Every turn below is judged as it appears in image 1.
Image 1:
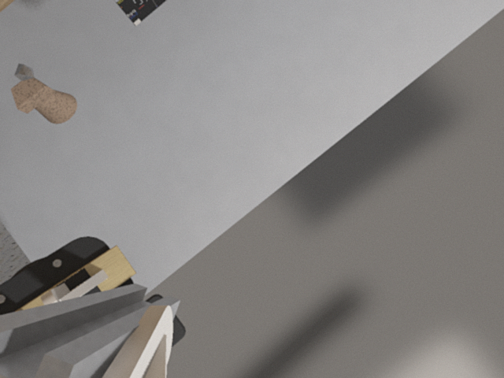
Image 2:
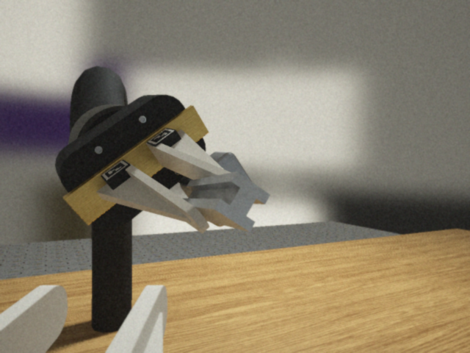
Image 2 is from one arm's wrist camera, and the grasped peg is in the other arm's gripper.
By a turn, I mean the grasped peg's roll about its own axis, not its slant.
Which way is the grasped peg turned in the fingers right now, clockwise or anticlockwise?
Clockwise
